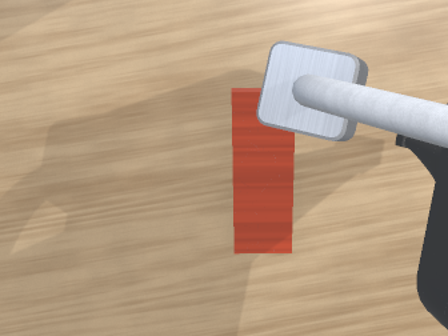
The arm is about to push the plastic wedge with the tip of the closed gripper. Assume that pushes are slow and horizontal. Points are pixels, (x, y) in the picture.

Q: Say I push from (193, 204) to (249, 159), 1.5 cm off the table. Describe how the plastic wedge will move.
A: It slides, and turns counterclockwise by about 15° (seen from above).
